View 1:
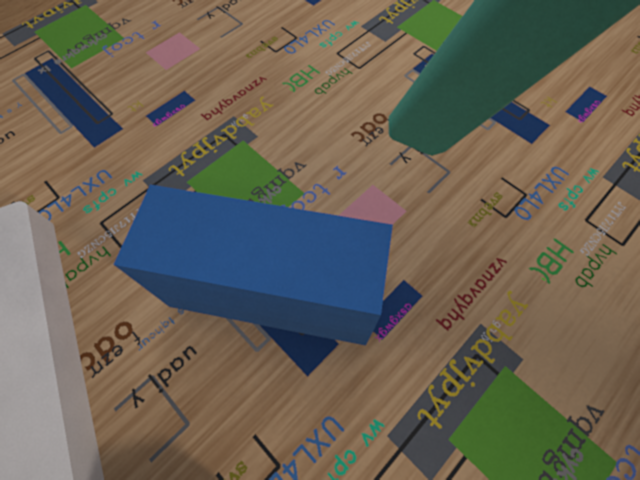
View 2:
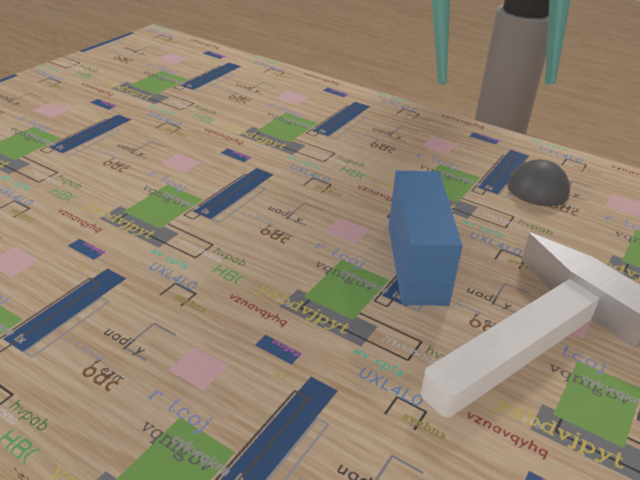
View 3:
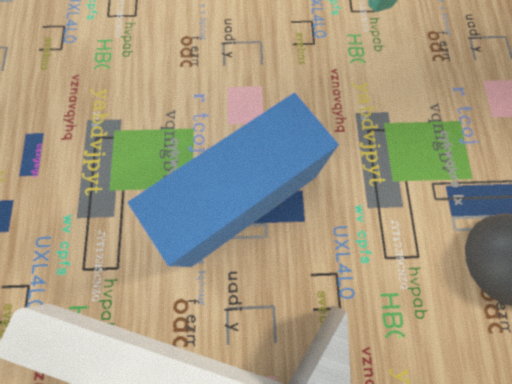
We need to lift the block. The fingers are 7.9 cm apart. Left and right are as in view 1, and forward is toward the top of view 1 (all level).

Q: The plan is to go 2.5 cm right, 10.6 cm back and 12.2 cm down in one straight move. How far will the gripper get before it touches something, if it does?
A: All the way
